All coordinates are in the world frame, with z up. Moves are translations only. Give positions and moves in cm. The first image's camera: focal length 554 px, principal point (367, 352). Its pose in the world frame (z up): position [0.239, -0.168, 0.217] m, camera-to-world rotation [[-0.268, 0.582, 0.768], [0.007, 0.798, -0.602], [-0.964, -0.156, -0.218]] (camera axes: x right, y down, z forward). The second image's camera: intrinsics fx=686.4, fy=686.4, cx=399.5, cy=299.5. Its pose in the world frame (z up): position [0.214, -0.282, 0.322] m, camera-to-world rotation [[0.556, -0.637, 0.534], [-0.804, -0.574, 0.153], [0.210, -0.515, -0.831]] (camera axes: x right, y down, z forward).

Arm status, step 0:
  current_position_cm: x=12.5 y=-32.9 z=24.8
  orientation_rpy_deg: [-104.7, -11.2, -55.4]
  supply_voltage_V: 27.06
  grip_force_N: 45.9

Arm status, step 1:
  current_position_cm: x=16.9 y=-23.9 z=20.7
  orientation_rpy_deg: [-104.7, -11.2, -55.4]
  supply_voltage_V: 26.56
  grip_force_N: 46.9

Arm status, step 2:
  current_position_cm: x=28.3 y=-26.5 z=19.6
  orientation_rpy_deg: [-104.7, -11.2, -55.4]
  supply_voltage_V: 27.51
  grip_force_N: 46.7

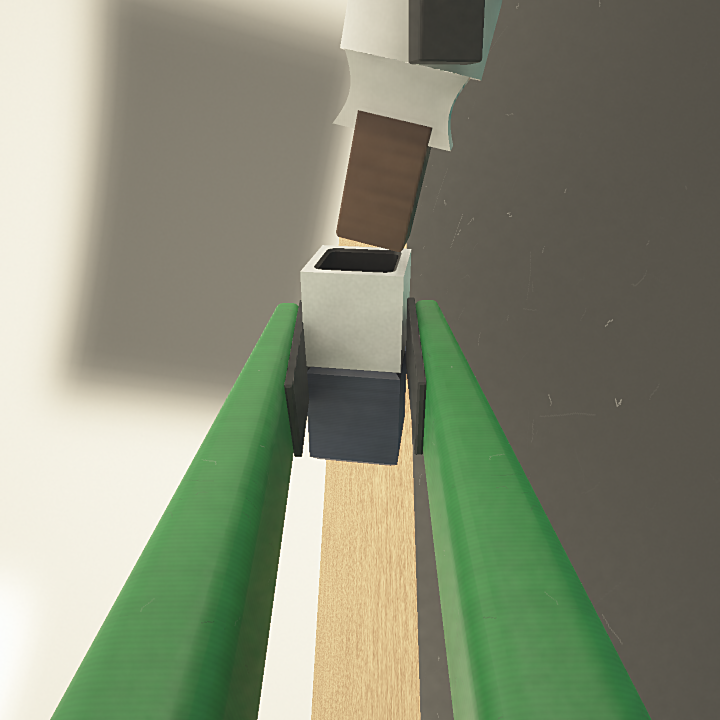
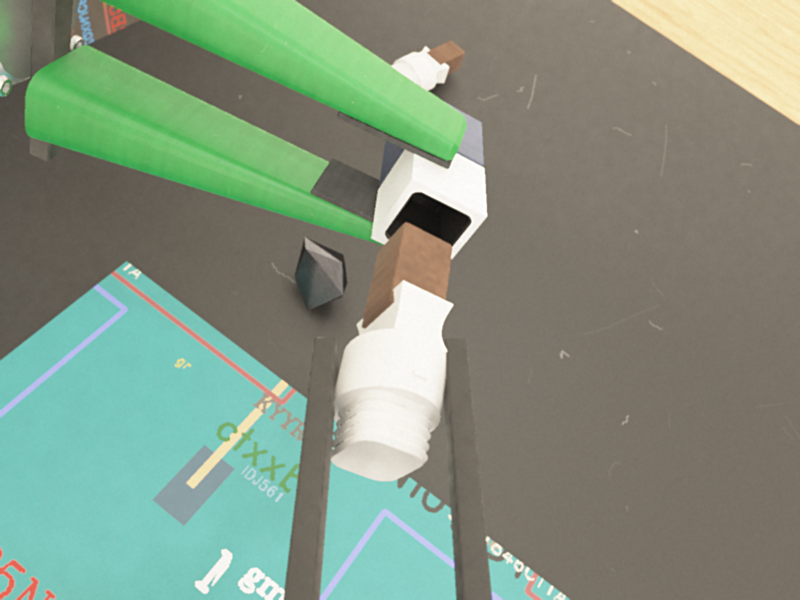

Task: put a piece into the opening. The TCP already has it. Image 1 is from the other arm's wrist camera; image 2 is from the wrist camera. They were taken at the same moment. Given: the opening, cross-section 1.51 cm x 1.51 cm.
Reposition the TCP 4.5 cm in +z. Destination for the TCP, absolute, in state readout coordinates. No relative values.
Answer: x=28.3 y=-26.5 z=24.1
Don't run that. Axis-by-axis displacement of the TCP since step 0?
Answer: x=15.8 y=6.4 z=-5.2
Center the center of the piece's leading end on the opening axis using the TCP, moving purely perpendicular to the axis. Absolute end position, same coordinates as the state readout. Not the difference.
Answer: x=28.5 y=-26.7 z=19.9
